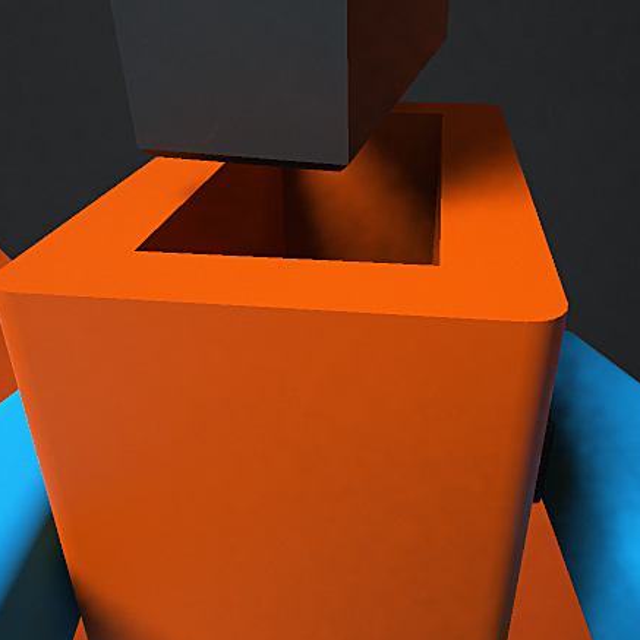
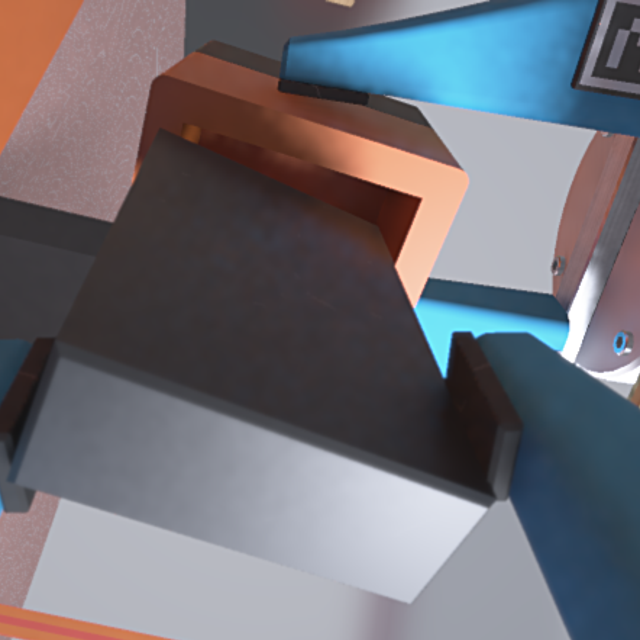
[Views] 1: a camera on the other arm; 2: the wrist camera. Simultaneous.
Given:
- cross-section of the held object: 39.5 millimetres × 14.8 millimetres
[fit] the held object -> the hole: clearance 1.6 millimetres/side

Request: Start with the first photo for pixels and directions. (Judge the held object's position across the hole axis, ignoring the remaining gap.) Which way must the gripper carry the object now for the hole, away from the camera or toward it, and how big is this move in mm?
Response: Toward the camera, 5.8 mm.
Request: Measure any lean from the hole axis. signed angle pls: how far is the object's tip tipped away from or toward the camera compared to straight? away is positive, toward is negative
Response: +5°
